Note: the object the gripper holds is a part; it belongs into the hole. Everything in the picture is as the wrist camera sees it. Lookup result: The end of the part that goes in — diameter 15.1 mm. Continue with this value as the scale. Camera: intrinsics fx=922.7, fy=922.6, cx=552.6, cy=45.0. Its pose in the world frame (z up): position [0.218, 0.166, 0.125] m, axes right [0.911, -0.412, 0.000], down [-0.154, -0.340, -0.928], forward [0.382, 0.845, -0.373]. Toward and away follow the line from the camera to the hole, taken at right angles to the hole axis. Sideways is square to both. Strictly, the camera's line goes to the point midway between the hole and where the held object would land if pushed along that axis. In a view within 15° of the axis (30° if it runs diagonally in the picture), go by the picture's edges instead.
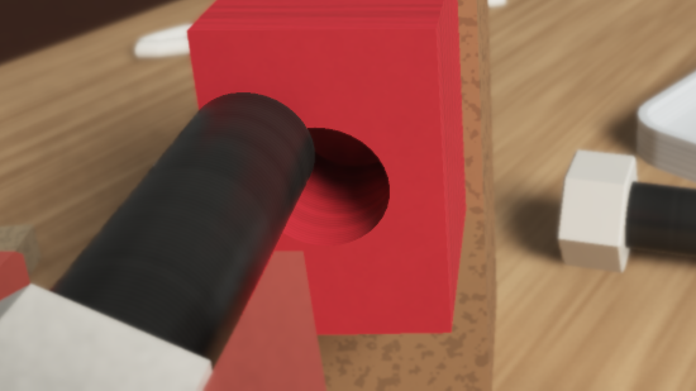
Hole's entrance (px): (321, 188)
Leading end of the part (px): (250, 150)
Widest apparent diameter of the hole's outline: 138 px
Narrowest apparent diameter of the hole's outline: 116 px
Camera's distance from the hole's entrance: 11.8 cm
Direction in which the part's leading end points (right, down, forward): [0.00, -0.37, 0.93]
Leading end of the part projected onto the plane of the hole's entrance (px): (254, 143)
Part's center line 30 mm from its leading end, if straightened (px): (155, 312)

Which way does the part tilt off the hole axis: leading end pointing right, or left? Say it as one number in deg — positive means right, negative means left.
1

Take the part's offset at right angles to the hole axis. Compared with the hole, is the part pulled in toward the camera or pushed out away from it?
Pulled in

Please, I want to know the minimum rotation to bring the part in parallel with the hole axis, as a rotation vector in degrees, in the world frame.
[0, 0, 1]

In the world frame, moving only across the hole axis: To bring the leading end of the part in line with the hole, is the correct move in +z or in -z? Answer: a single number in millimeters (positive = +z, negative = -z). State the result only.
-6

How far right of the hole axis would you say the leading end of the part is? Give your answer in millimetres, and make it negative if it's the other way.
-10

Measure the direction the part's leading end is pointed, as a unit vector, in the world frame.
[0.41, 0.91, -0.01]

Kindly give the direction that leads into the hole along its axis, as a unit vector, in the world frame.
[0.39, 0.92, 0.00]

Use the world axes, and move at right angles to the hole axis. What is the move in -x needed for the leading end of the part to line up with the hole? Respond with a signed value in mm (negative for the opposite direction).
-7
